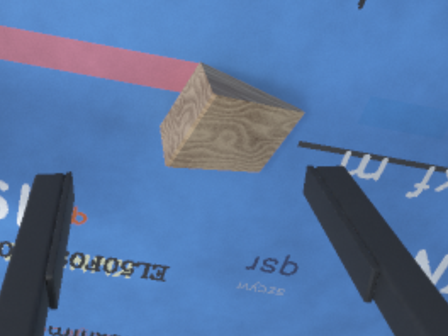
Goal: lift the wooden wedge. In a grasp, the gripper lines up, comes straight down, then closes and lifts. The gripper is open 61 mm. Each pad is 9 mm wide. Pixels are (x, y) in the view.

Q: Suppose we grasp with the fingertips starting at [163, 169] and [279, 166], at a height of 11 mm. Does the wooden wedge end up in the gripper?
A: No.
